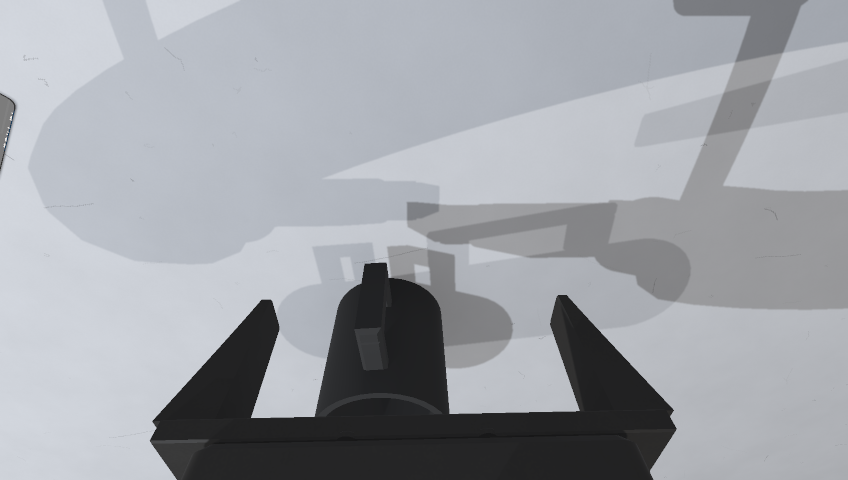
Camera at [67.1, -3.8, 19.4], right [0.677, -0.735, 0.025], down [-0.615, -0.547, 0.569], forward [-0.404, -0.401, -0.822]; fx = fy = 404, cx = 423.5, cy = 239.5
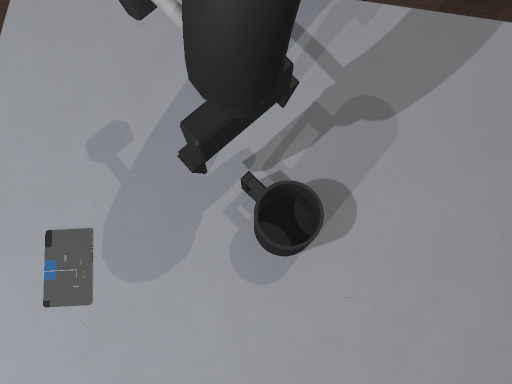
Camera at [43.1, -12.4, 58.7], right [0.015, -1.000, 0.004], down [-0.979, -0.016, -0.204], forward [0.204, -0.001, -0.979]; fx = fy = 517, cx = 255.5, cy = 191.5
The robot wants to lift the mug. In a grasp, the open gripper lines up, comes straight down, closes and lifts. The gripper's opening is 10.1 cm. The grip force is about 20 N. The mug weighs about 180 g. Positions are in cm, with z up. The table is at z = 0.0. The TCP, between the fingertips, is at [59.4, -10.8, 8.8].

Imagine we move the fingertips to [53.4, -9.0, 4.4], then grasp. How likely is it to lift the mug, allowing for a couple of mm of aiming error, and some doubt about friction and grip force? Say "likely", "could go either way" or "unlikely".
could go either way

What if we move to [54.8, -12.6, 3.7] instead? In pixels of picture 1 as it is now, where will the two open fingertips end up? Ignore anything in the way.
[285, 307] and [476, 305]

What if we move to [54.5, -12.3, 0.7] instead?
[292, 272] and [462, 269]
